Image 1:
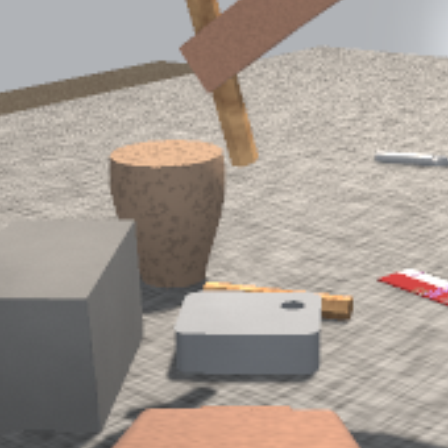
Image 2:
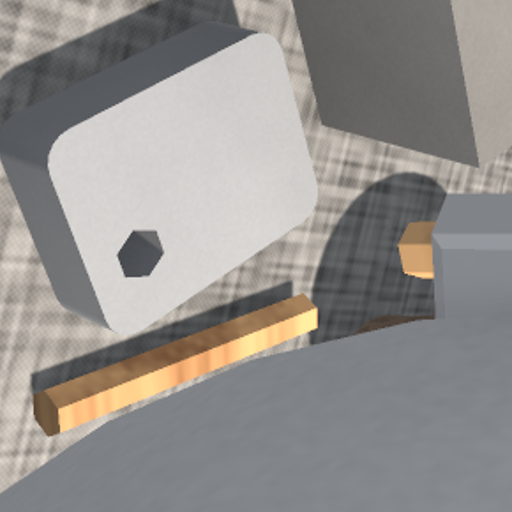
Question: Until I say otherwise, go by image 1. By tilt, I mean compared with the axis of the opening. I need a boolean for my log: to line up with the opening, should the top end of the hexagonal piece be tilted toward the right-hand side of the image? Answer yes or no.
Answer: yes

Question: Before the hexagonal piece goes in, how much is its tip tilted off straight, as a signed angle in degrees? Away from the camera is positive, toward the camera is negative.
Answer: +8.5°

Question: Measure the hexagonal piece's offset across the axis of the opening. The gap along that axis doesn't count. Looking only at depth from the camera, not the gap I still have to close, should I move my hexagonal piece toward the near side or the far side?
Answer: Toward the far side.

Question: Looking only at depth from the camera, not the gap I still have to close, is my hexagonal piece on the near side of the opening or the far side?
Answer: It's on the near side.

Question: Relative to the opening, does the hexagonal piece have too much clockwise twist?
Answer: Yes.

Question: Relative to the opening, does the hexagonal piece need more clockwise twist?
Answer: No.

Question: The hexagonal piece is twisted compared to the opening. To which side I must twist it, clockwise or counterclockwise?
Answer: Counterclockwise

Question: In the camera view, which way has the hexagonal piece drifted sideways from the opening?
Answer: To the left

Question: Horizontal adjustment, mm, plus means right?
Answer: 15 mm
